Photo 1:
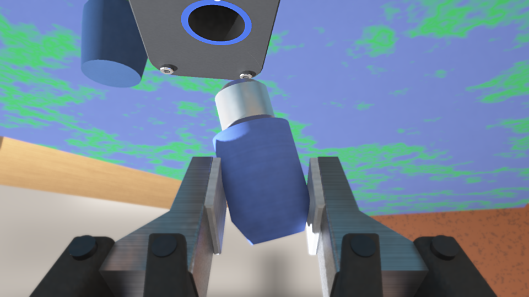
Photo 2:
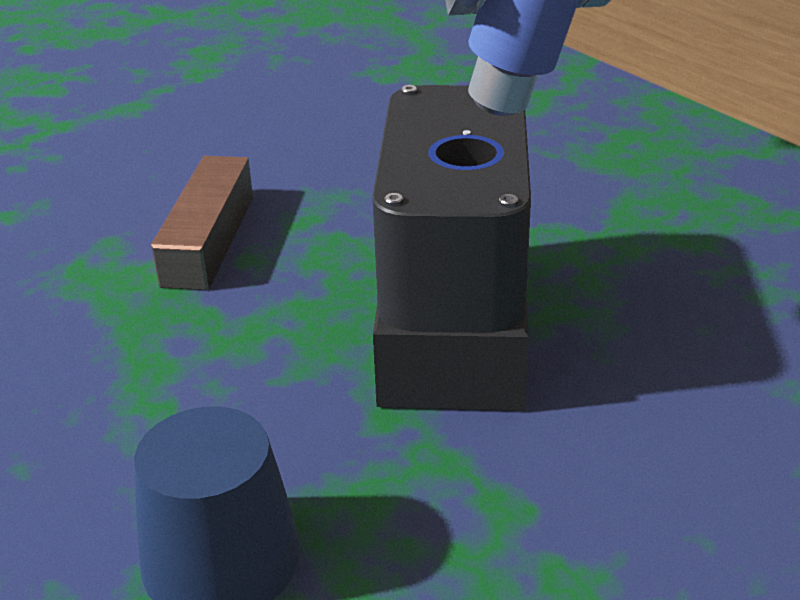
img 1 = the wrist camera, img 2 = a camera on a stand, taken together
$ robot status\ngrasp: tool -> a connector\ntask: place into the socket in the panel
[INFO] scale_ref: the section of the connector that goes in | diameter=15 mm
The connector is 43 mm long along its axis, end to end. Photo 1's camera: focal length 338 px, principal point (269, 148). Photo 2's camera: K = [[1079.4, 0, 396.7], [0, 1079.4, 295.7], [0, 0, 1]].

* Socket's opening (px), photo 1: (216, 24)
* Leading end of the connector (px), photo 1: (239, 87)
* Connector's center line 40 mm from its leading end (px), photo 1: (275, 227)
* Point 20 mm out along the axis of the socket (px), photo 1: (213, 89)
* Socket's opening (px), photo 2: (466, 152)
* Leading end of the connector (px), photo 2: (495, 105)
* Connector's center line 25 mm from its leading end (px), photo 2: (526, 9)
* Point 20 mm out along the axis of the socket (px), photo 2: (466, 79)
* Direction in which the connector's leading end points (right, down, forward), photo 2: [-0.23, 0.77, 0.59]
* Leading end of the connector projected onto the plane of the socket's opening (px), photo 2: (493, 163)
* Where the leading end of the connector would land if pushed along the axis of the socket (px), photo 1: (240, 39)
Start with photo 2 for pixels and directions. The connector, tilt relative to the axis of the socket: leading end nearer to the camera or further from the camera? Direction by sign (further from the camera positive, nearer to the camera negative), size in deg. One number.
1
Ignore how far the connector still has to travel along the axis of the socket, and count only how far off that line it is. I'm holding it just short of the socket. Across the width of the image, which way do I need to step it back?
To the left.
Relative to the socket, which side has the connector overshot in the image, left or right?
Right
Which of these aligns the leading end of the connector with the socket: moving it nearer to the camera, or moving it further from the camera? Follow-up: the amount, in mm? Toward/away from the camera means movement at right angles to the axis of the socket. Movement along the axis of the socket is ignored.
Further, 6 mm
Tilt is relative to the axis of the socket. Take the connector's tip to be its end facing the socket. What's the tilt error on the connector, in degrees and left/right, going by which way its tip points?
15° left
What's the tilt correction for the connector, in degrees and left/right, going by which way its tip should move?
15° right
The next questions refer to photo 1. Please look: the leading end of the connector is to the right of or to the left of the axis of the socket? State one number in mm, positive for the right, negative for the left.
7
